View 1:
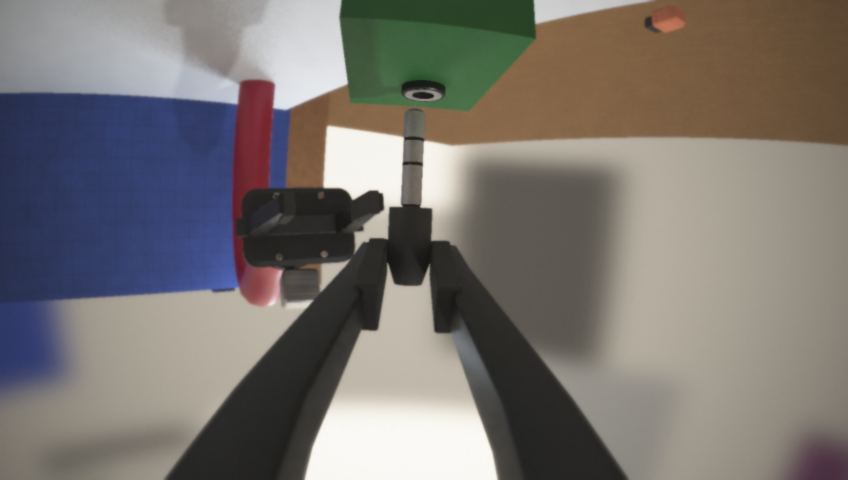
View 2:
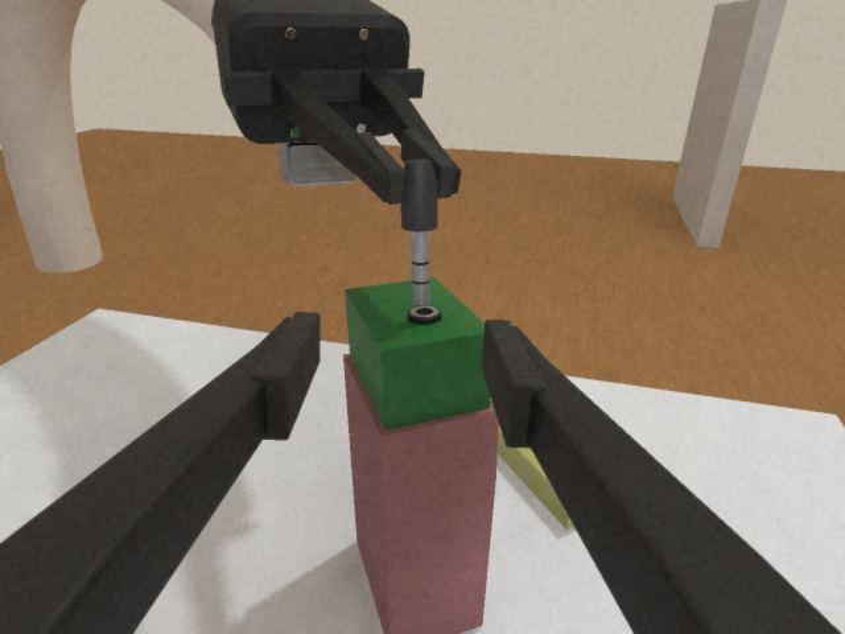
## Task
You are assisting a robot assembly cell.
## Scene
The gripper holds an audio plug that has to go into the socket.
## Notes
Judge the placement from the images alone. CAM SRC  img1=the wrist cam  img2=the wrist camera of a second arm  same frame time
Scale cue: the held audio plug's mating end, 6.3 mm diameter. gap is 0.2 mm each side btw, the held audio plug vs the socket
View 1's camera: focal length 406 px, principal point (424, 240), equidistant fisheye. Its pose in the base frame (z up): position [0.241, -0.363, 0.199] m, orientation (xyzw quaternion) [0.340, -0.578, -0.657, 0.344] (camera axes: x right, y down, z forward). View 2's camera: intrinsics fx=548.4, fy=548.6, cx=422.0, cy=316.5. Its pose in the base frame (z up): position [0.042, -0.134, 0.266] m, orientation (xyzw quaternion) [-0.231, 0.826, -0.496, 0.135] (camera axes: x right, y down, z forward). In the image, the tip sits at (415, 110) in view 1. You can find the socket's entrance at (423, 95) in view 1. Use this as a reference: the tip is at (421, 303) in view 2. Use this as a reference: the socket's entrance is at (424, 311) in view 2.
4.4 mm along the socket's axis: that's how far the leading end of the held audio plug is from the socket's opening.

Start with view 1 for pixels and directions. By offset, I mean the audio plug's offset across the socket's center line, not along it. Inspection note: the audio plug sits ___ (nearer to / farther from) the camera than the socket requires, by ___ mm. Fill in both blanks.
Farther from, 2.0 mm

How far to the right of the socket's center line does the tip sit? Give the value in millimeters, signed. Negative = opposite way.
-2.2

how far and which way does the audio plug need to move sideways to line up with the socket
2.2 mm right
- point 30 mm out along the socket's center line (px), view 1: (419, 192)
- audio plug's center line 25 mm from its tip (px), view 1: (411, 191)
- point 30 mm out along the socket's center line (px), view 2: (423, 236)
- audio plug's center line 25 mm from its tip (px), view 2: (420, 240)
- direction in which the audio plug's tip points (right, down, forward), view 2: [0.02, 0.91, 0.41]
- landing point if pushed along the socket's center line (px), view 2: (421, 314)
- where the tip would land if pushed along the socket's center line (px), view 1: (415, 97)

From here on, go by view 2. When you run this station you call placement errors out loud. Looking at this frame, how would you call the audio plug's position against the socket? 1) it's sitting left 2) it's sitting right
1

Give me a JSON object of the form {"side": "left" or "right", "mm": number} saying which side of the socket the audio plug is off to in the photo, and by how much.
{"side": "left", "mm": 1.2}
